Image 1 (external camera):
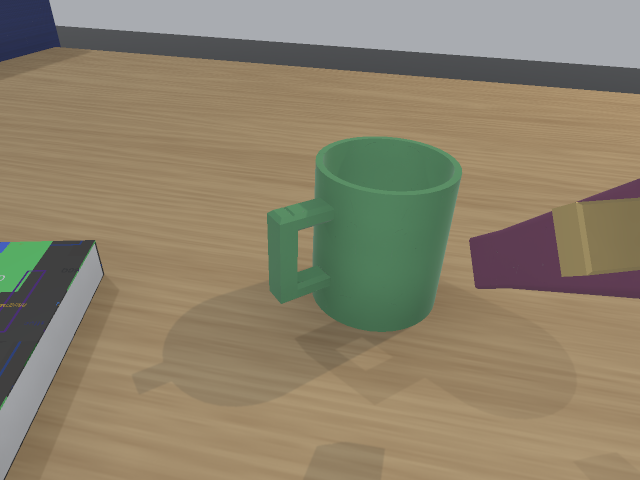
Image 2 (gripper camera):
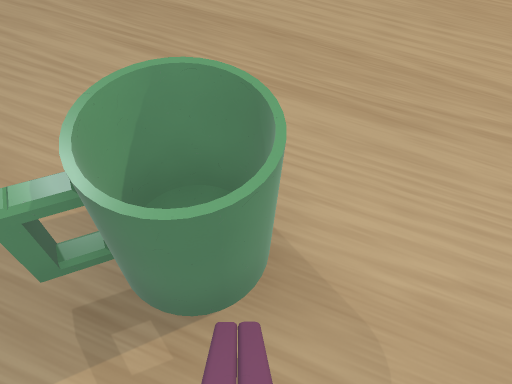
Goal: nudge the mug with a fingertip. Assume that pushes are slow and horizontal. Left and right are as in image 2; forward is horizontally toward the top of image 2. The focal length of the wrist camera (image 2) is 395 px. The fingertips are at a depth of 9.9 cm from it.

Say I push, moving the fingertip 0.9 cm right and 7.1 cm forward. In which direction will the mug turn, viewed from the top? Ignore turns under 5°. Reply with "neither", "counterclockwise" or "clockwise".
counterclockwise
